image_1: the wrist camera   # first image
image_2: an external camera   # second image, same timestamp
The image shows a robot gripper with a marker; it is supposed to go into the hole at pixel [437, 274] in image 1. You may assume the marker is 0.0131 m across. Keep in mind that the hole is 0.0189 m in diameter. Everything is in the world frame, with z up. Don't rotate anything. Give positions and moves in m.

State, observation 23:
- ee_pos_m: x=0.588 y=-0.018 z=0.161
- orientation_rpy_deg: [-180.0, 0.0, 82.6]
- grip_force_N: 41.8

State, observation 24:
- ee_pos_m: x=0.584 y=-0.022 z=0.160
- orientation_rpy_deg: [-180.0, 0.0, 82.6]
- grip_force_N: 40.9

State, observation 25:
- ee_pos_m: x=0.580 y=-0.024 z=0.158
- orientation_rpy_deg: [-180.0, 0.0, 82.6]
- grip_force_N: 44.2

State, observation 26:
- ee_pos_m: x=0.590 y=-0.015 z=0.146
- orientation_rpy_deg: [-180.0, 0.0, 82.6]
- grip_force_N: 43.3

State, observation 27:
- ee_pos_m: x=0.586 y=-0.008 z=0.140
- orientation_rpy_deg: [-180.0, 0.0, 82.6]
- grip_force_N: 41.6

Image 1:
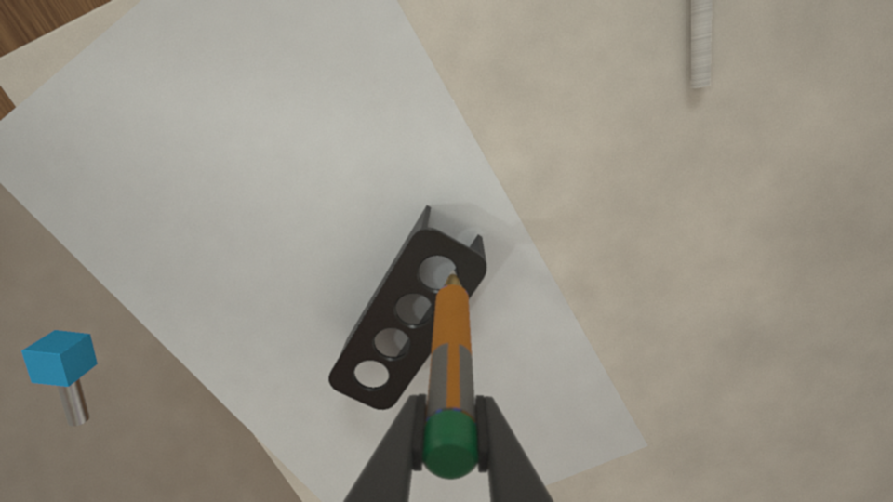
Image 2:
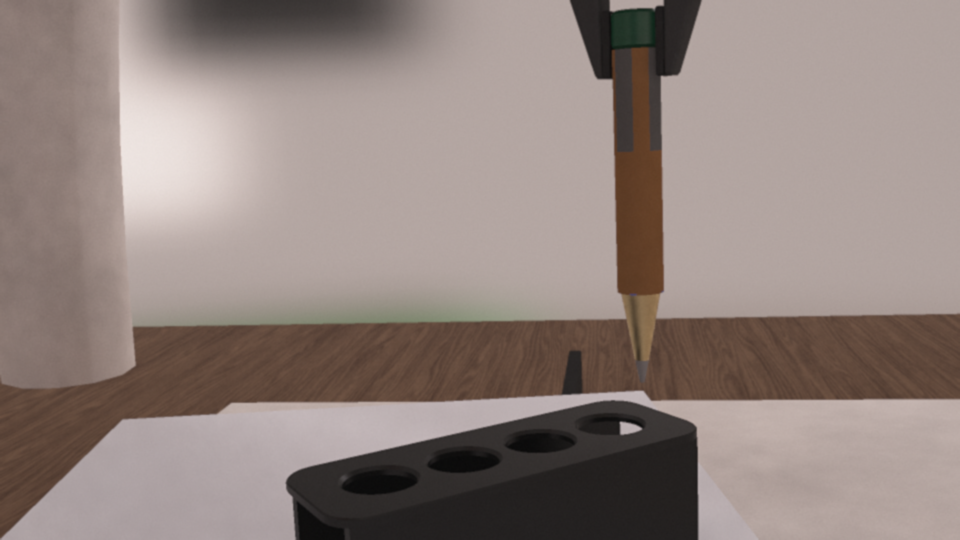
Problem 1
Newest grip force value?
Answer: 41.6 N
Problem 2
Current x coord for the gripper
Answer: 0.586
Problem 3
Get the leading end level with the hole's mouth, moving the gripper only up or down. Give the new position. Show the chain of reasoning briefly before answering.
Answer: Now at x=0.586 y=-0.008 z=0.140
Move by x=0.000 y=0.000 z=-0.011
x: 0.586 + 0.000 = 0.586
y: -0.008 + 0.000 = -0.008
z: 0.140 - 0.011 = 0.129
Final answer: x=0.586 y=-0.008 z=0.129
